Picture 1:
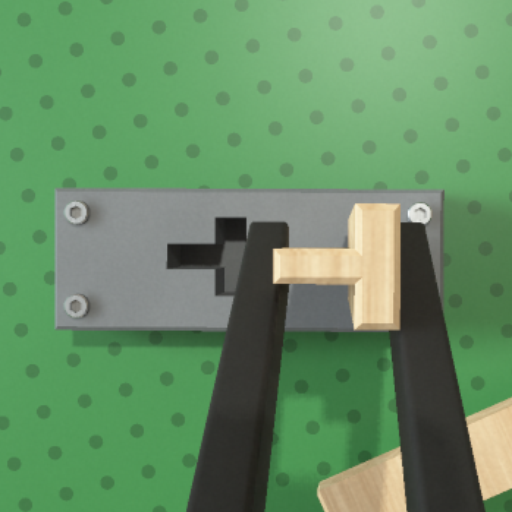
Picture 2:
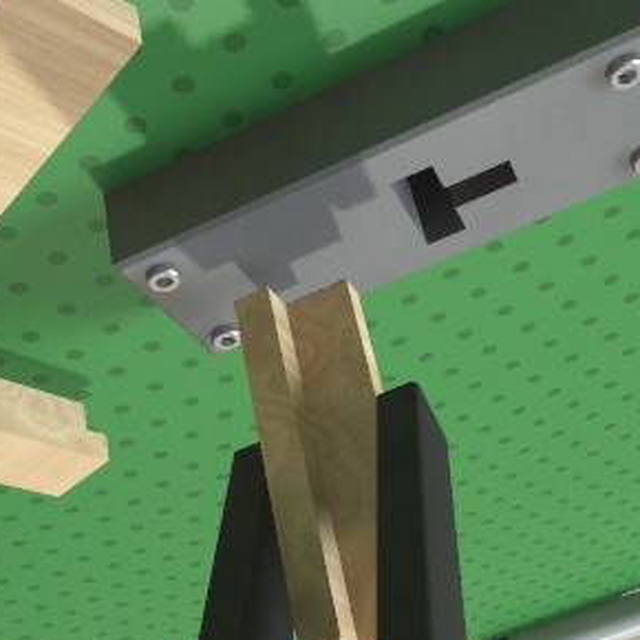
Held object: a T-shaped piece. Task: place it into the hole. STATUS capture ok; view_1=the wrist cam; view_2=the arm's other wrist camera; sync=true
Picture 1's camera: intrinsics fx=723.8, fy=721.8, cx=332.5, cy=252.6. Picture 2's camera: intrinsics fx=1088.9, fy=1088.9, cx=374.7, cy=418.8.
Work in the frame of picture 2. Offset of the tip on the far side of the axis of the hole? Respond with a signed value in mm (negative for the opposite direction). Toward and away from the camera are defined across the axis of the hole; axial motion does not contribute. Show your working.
Tip at (303, 302), hole at (461, 193)
Gap along the axis ≈ 7.5 mm
Pushed straight in, it lands at (295, 264)
Its miss has a component of 22.5 px to the far side
Scale that way ≈ 4.02 px/mm
Offset = 22.5 / 4.02 = 5.6 mm
So: 5.6
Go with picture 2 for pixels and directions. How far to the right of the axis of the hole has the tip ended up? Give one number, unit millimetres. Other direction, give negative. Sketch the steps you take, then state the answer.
Tip at (303, 302), hole at (461, 193)
Gap along the axis ≈ 7.5 mm
Pushed straight in, it lands at (295, 264)
Its miss has a component of 178.8 px left
Scale that way ≈ 6.41 px/mm
Offset = 178.8 / 6.41 = 27.9 mm
So: -27.9
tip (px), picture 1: (337, 259)
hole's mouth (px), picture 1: (206, 256)
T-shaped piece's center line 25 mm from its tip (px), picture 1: (337, 261)
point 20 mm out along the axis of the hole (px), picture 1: (187, 257)
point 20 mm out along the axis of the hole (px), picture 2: (495, 297)
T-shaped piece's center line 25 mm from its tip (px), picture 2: (334, 440)
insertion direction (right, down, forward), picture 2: [-0.21, -0.85, 0.48]
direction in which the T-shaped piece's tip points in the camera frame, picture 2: [-0.21, -0.85, 0.48]
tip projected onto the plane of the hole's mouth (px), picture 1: (337, 258)
